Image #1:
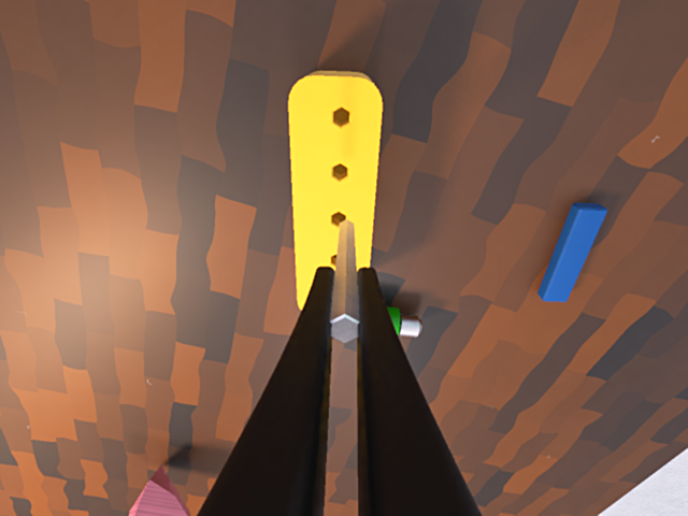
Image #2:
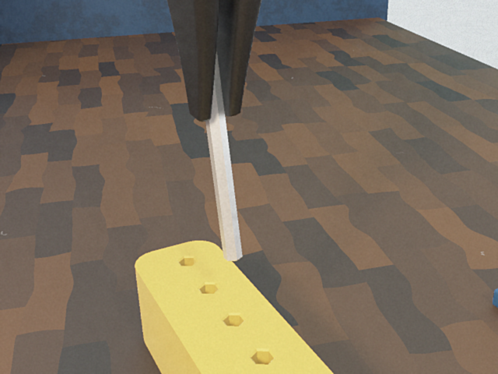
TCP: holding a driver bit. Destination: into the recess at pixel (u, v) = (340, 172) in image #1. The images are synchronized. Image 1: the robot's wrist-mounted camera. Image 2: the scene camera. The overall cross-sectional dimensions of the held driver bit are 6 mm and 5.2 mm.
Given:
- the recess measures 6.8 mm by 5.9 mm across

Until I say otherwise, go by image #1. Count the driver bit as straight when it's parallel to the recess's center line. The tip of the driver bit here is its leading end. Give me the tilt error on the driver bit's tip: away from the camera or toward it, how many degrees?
Away from the camera, 11°
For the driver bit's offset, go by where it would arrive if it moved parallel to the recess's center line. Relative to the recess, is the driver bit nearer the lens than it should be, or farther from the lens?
Farther
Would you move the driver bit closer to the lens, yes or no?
Yes
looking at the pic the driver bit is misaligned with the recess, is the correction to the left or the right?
to the left
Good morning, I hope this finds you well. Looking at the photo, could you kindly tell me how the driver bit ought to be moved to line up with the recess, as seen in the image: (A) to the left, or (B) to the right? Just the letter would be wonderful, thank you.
A
